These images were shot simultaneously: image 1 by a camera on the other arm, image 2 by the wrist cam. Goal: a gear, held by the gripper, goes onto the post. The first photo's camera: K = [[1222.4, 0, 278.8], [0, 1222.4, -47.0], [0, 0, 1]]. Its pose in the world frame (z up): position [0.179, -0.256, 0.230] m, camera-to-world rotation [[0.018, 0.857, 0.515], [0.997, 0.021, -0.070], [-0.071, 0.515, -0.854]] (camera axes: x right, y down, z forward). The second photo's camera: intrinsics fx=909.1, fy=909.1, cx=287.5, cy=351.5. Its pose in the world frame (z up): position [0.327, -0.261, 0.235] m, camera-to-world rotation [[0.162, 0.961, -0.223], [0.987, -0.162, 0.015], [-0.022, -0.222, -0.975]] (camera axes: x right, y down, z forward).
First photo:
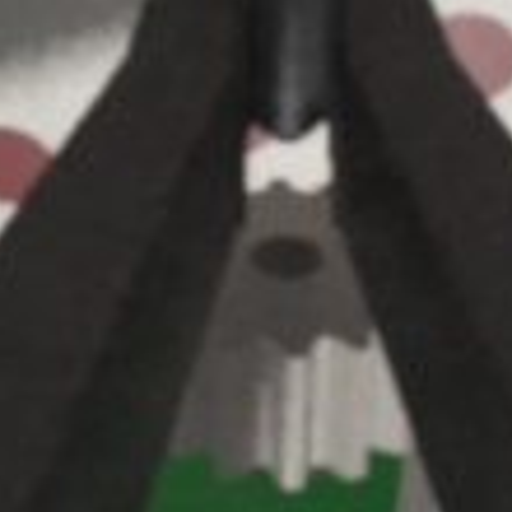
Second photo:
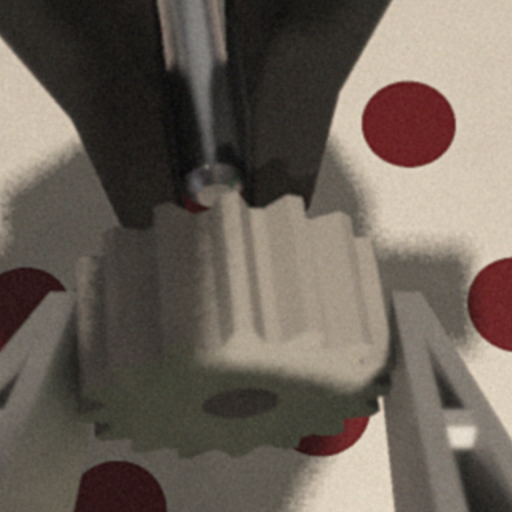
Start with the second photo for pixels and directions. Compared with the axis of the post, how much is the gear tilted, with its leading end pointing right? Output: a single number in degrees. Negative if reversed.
2
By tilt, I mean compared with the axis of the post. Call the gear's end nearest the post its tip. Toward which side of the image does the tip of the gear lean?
Right
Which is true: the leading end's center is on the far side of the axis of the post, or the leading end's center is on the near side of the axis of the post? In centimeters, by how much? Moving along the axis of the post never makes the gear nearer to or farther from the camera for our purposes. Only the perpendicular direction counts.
0.19 cm to the near side
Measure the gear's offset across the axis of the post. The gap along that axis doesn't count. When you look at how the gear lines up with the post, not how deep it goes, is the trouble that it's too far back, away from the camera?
No
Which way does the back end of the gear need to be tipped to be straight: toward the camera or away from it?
The back end needs to be tipped toward the camera.
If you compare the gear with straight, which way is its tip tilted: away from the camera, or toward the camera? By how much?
Toward the camera, 2 degrees
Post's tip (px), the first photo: (287, 134)
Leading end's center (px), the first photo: (286, 256)
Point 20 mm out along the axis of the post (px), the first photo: (287, 278)
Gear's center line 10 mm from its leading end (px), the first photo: (284, 324)
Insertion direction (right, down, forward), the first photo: [0.00, -0.96, -0.29]
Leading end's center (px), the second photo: (227, 281)
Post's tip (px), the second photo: (215, 195)
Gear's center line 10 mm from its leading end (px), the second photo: (235, 349)
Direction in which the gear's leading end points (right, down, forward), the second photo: [-0.12, -0.90, 0.42]
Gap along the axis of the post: 1.57 cm
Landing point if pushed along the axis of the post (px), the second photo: (214, 187)
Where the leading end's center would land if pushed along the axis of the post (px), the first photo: (287, 141)
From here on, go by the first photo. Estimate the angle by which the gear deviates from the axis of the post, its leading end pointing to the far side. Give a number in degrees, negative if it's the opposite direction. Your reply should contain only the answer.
-2
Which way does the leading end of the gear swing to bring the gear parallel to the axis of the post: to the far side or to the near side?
Far side
